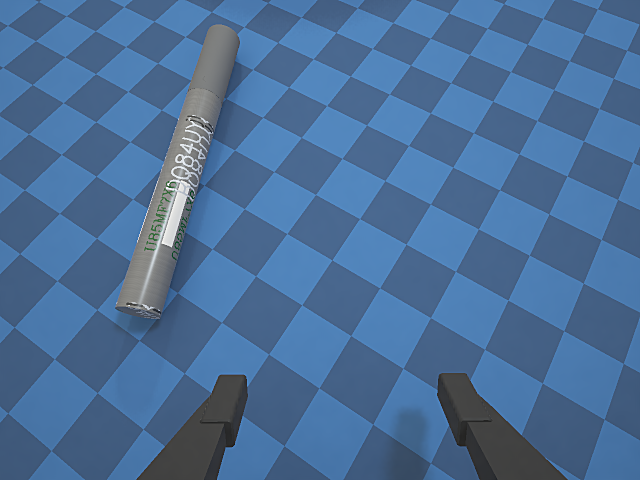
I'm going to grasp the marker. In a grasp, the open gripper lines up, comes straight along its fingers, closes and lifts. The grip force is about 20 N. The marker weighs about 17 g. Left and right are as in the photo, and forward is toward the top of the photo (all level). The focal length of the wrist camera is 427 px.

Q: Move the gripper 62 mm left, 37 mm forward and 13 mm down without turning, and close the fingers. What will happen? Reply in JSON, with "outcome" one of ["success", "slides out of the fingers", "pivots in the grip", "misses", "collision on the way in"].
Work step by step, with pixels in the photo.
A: Open fingertips: (93, 285) and (248, 283)
Their height above the table: 9 mm
Way in: clear.
The fingers overlap it by 11 mm from their tips.
Width at the pads: 15 mm
Once gripped, the pads press on it head-on.
Weight: about 17 g
Center of mass: (187, 154)
The pads can hold that.
Answer: {"outcome": "success"}

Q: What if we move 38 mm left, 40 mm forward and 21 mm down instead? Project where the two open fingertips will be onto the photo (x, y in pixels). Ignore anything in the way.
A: (167, 284) and (316, 283)

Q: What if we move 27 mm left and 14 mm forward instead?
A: (165, 339) and (346, 337)

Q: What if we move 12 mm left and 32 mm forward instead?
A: (218, 286) and (390, 285)

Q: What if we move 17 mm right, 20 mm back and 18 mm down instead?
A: (304, 455) and (483, 455)

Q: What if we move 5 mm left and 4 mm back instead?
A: (229, 401) and (421, 400)

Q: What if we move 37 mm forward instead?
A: (255, 272) and (425, 270)
